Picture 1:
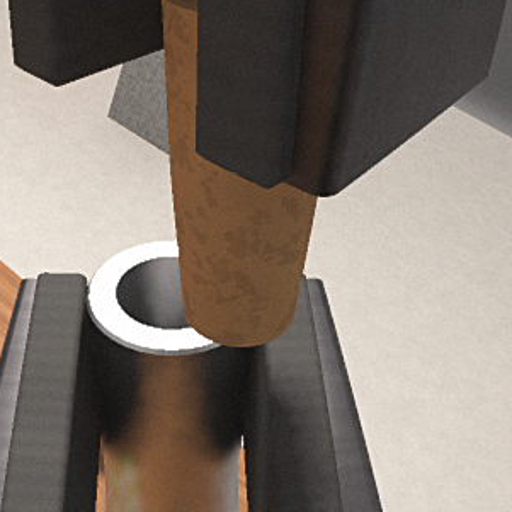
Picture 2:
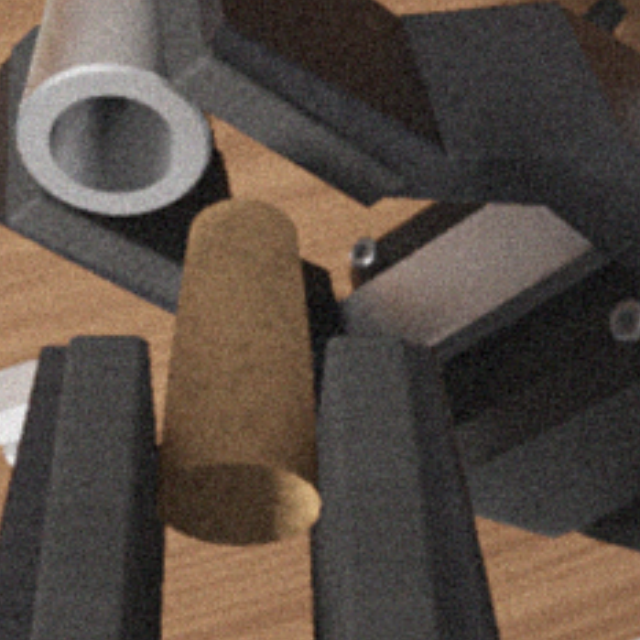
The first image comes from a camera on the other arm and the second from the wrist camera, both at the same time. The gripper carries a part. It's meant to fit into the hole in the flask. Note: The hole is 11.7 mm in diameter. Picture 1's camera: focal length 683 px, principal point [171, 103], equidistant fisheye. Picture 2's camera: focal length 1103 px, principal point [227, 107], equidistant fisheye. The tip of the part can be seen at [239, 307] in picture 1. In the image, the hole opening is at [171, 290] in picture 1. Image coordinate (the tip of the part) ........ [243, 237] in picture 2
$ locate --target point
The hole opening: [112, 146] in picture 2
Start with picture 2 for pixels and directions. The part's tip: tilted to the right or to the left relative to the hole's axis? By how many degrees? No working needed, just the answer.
right, 1°
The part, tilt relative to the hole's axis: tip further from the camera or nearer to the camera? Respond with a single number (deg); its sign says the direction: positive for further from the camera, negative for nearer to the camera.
0
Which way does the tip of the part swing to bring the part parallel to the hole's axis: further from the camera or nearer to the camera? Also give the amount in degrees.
0°
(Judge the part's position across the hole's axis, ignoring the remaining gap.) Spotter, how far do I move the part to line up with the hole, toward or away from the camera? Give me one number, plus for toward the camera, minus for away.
+3 mm
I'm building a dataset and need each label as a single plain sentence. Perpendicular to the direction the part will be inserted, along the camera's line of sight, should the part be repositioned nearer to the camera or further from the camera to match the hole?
It should be repositioned nearer to the camera.
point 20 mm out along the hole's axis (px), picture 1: [171, 116]
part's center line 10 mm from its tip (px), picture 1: [244, 209]
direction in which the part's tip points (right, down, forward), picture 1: [0.02, 0.91, 0.42]
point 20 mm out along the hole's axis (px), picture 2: [90, 316]
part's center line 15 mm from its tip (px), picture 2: [240, 375]
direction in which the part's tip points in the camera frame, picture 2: [0.03, -0.62, 0.78]
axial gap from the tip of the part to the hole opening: 8 mm
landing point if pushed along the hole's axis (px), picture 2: [243, 178]
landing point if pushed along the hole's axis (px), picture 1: [234, 369]
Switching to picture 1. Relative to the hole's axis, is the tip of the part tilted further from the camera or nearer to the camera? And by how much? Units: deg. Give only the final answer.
nearer, 1°
